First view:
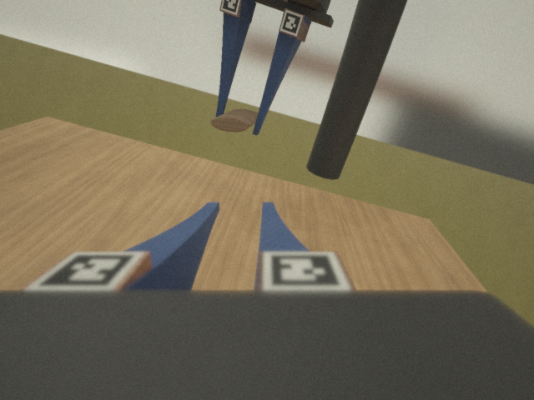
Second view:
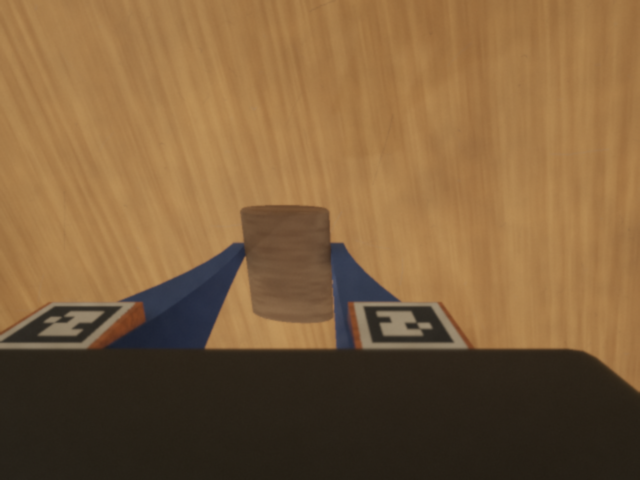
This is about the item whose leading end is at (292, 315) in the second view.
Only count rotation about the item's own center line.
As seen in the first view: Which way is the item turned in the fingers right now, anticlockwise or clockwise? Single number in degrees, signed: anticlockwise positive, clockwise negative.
14
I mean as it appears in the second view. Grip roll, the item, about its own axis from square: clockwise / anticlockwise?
clockwise
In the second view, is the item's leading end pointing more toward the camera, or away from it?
away
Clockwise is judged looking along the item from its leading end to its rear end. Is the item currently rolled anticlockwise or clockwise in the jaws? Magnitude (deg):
14° anticlockwise
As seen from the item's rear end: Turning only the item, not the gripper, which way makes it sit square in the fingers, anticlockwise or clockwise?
anticlockwise
